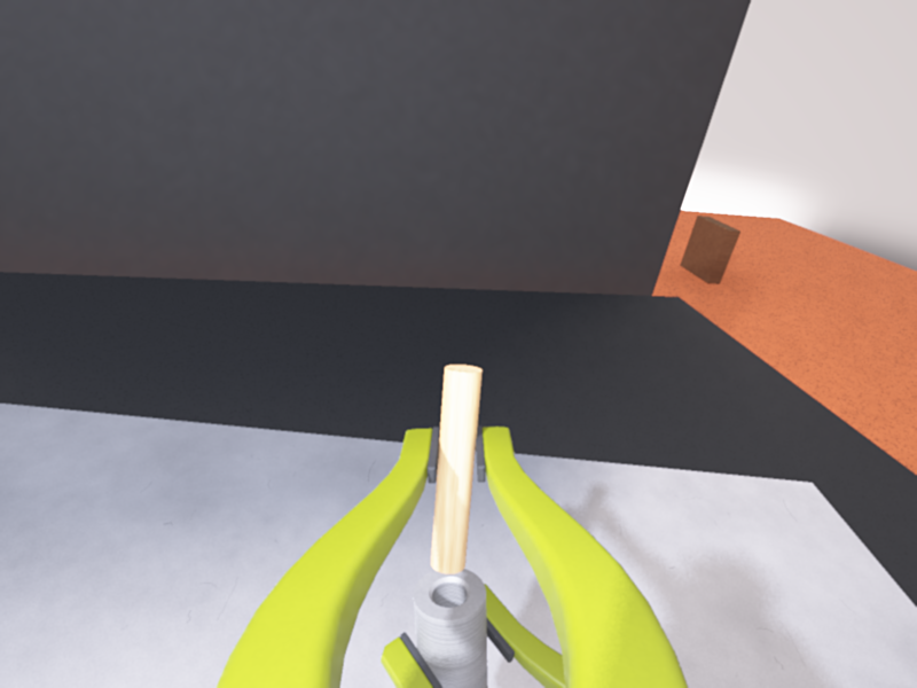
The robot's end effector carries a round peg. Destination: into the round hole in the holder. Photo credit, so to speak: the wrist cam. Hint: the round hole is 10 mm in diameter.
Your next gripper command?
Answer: Swing the round peg's rear end 6 degrees left and 5 degrees towards the camera, pivoting on its tip. Move the round peg 2.0 mm away from the camera. Then guide it straight in.
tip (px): (448, 563)
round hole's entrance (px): (449, 591)
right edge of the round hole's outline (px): (467, 590)
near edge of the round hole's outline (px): (450, 605)
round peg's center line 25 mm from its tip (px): (454, 477)
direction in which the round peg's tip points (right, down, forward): [-0.08, 0.98, 0.16]
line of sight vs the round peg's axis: 57 degrees
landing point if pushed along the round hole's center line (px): (449, 596)
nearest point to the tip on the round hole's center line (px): (448, 558)
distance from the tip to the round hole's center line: 2.0 mm
